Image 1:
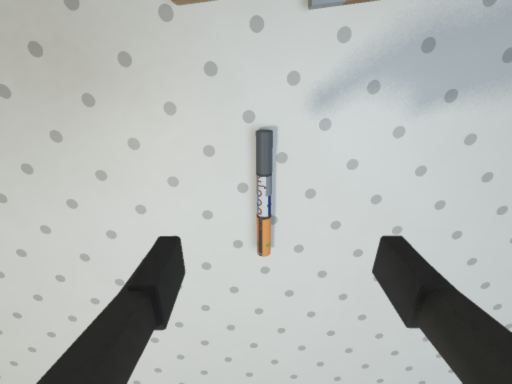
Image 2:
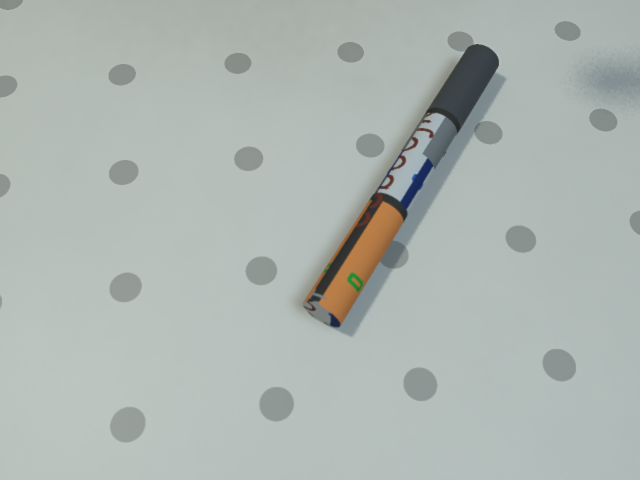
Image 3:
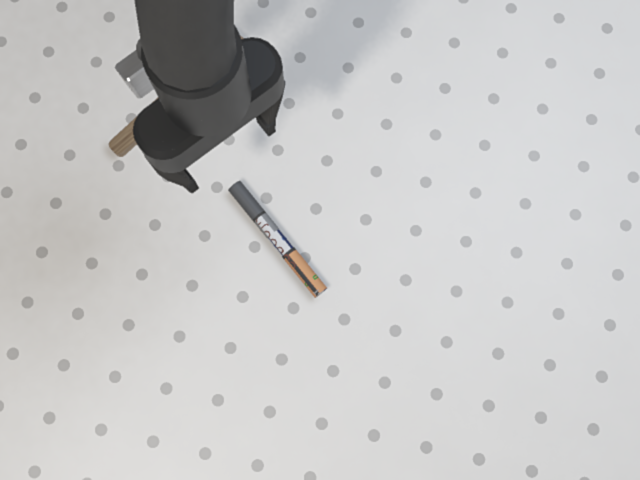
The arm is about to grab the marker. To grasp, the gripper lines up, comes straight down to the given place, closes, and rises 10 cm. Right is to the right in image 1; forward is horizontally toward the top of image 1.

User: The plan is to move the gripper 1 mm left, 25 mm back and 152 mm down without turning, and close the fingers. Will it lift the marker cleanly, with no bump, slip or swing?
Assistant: No.

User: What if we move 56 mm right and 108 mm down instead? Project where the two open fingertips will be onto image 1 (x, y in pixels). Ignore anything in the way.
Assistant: [292, 164] and [383, 164]

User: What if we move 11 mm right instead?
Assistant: [213, 255] and [404, 254]

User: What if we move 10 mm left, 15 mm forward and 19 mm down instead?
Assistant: [167, 196] and [338, 196]

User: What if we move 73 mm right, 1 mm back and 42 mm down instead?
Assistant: [342, 204] and [474, 204]
